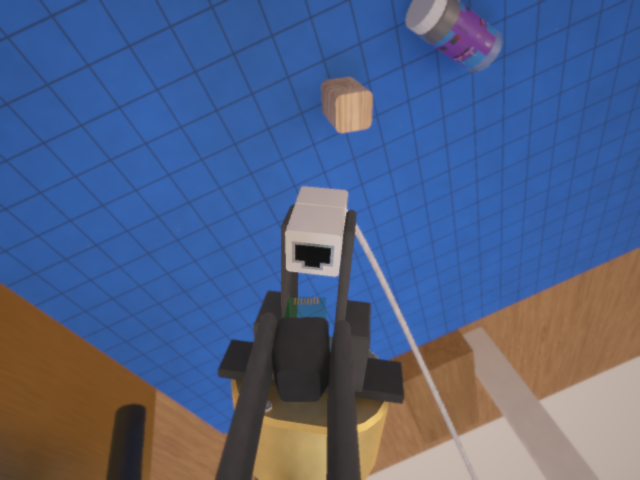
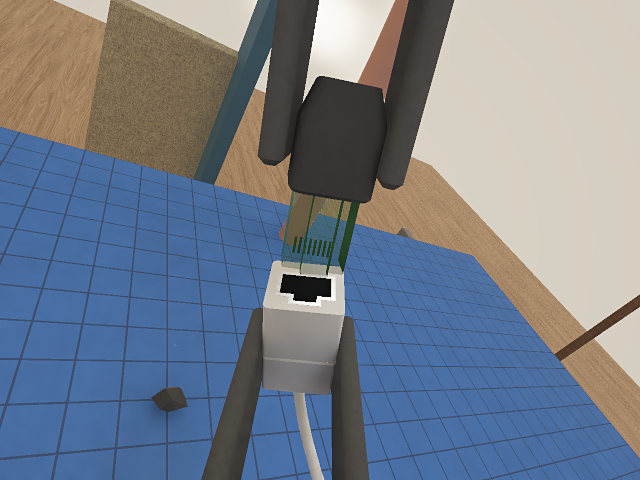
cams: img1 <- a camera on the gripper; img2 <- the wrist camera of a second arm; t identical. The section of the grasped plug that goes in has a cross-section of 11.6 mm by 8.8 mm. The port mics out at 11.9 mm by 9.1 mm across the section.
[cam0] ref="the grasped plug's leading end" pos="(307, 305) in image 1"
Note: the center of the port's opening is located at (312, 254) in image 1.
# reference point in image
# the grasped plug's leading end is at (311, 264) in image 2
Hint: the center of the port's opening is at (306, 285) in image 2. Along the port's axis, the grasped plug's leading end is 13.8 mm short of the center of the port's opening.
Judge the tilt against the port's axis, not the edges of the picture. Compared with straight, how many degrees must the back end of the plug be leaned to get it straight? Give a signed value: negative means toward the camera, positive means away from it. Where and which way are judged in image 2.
-13°
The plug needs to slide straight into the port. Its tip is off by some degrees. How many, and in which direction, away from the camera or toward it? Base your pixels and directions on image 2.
13 degrees, toward the camera.
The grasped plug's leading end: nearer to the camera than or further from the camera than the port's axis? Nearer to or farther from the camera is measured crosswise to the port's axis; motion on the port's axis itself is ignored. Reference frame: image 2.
nearer
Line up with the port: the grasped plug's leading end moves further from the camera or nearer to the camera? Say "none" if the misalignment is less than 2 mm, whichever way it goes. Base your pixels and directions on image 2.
further
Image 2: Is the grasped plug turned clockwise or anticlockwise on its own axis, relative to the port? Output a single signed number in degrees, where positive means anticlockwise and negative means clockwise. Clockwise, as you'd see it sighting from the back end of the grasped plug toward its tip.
+5
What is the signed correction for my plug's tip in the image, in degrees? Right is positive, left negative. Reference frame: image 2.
5°
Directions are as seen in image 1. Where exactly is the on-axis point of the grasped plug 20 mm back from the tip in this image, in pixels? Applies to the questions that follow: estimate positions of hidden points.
(302, 349)
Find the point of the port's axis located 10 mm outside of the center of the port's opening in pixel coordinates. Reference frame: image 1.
(308, 274)
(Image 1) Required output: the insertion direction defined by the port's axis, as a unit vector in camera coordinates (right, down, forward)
[0.14, -0.60, 0.78]
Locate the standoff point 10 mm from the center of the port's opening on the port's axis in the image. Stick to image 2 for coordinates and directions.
(309, 251)
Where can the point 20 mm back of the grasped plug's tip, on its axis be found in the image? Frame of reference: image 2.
(331, 161)
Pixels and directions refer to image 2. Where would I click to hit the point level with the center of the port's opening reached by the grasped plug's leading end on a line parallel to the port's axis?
(305, 315)
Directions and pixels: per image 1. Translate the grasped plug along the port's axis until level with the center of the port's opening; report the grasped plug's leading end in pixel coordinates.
(313, 276)
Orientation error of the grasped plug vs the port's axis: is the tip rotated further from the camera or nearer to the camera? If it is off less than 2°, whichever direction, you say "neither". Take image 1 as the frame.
further
